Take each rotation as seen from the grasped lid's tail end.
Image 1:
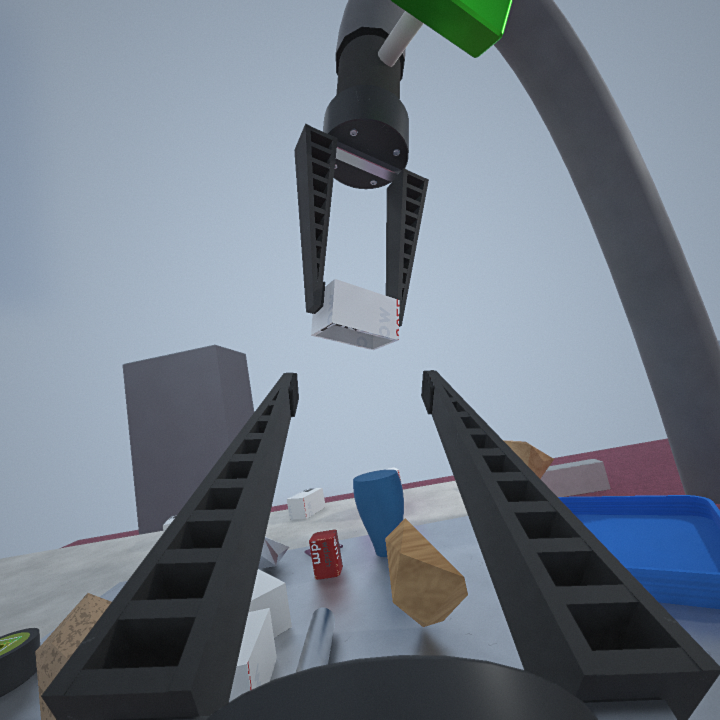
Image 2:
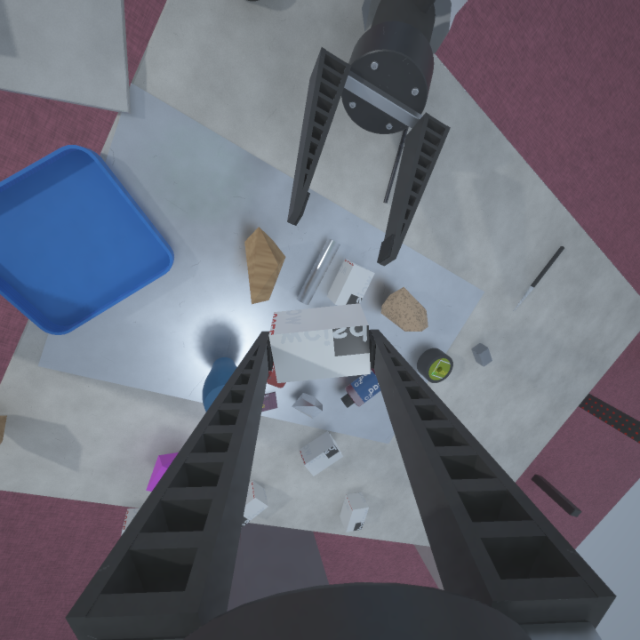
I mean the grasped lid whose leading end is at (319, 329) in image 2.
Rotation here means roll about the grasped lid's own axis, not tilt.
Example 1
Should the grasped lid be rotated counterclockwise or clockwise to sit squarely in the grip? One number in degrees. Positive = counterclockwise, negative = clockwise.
-5
